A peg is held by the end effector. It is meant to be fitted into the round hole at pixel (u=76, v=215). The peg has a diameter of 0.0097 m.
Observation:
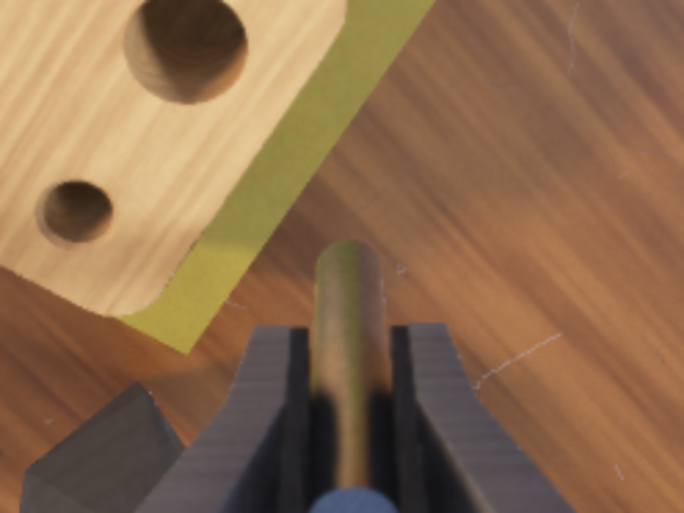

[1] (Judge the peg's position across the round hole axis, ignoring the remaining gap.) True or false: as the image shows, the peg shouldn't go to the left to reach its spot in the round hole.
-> False
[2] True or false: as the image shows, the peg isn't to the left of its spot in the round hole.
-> True
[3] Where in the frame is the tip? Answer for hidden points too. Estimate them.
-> [348, 269]
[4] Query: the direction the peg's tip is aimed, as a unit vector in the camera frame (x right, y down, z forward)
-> [-0.01, -0.23, 0.97]
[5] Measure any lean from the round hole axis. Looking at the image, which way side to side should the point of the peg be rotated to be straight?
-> Left
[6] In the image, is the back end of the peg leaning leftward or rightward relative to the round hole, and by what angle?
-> Leftward, 2°
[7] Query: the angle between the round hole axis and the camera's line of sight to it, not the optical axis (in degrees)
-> 31°
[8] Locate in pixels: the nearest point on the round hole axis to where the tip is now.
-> [69, 234]
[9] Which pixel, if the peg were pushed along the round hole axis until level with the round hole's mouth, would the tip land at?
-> [347, 249]
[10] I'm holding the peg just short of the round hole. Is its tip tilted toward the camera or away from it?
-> Away from the camera.
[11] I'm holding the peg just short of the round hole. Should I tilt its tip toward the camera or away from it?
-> Toward the camera.
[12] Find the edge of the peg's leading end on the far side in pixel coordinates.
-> [343, 299]
